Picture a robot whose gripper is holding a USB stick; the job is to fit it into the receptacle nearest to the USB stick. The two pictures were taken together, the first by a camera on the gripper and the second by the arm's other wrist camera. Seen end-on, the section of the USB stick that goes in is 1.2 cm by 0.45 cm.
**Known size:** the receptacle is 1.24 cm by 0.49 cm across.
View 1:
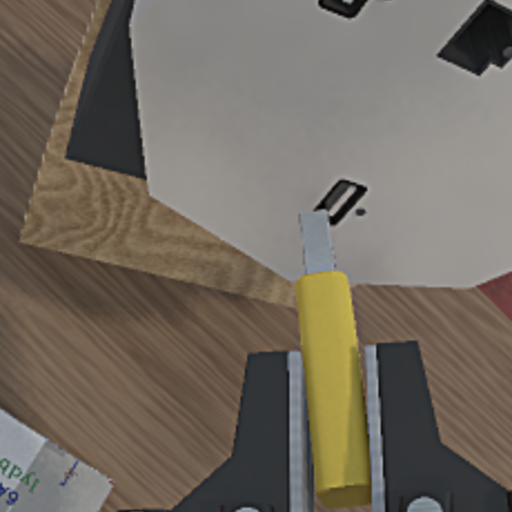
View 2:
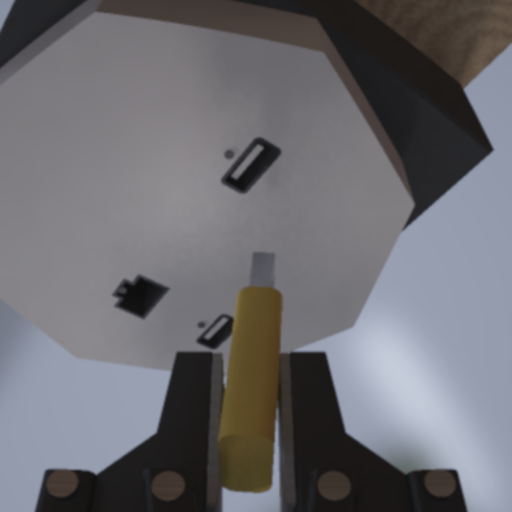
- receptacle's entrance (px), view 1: (337, 203)
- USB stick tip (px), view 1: (316, 229)
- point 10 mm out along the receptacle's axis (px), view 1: (339, 244)
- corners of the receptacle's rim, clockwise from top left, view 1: (341, 181), (364, 188), (333, 224), (311, 217)
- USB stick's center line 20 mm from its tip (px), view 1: (329, 337)
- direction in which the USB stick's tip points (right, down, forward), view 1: [-0.10, -0.93, 0.36]
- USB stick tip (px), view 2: (263, 275)
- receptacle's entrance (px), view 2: (250, 166)
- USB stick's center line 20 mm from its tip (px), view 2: (257, 346)
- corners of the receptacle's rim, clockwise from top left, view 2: (258, 139), (278, 151), (243, 191), (223, 180)
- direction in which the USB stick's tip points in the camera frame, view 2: [0.07, -0.70, 0.71]
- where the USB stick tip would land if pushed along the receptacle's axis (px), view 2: (262, 220)
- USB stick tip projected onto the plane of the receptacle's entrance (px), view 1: (314, 155)
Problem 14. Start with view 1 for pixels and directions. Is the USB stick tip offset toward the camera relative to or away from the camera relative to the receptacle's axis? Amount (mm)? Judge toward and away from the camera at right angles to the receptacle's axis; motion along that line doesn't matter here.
14.2 mm toward
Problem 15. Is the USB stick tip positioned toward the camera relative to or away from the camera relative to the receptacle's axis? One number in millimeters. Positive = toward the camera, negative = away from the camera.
14.2
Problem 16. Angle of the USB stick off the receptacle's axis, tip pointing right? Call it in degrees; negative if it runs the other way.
-4
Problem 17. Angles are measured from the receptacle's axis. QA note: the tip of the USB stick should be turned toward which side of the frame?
Right
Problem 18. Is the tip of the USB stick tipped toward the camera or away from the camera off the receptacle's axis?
toward
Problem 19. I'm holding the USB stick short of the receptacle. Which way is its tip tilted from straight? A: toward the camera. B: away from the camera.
A
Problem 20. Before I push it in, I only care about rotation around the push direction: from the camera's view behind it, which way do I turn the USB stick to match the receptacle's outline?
Clockwise
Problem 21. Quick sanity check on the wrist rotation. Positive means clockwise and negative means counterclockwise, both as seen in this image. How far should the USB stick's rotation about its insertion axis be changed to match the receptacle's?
35°
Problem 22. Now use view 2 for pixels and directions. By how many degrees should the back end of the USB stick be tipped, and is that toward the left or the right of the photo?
4°, toward the right.
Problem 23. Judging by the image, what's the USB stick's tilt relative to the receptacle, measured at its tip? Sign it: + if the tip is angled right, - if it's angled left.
4°
